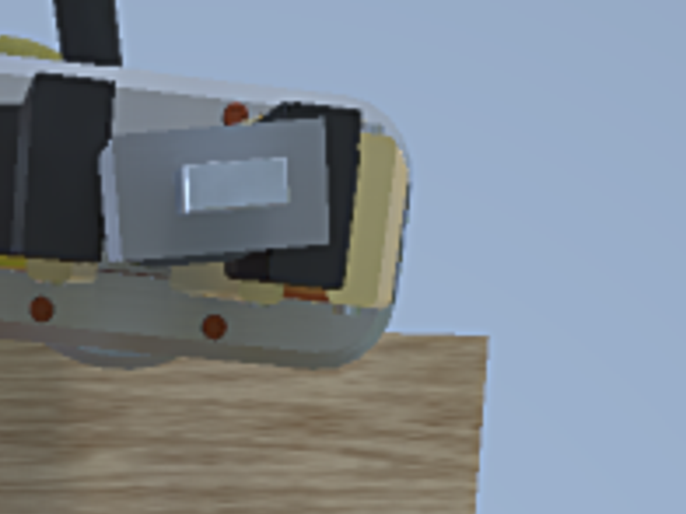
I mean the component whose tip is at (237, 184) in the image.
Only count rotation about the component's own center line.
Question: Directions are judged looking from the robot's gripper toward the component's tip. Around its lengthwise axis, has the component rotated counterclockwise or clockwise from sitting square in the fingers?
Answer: clockwise
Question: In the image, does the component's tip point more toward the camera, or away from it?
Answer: toward
